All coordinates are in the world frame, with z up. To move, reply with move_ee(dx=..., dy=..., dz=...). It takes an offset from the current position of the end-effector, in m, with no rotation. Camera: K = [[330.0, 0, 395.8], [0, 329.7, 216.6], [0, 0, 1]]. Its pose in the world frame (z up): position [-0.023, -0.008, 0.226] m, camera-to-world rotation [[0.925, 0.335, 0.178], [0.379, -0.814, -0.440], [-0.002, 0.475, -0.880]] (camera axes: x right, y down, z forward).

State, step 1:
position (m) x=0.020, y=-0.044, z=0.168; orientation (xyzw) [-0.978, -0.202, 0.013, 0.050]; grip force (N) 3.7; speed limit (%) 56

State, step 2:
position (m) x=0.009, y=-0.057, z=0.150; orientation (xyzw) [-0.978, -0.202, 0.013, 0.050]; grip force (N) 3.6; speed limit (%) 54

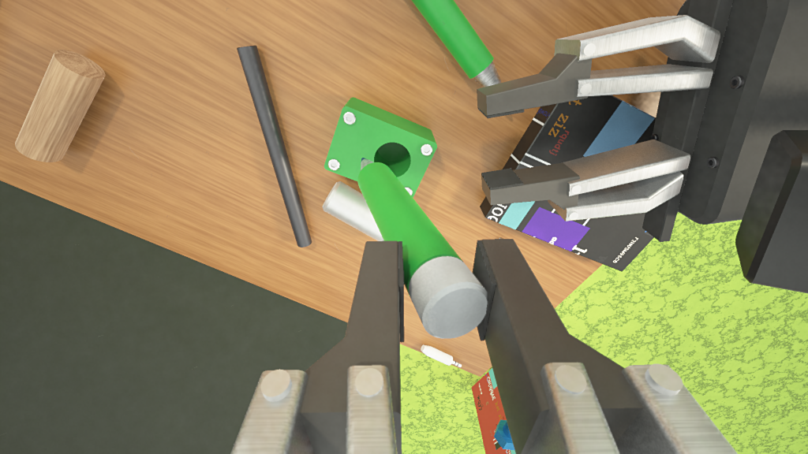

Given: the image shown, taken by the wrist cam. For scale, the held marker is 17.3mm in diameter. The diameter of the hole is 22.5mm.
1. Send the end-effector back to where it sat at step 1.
move_ee(dx=0.011, dy=0.013, dz=0.018)

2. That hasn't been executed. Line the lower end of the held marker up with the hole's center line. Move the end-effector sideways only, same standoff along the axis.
move_ee(dx=0.017, dy=0.002, dz=0.000)

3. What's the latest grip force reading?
3.6 N

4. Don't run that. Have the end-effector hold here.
move_ee(dx=0.000, dy=0.000, dz=0.000)
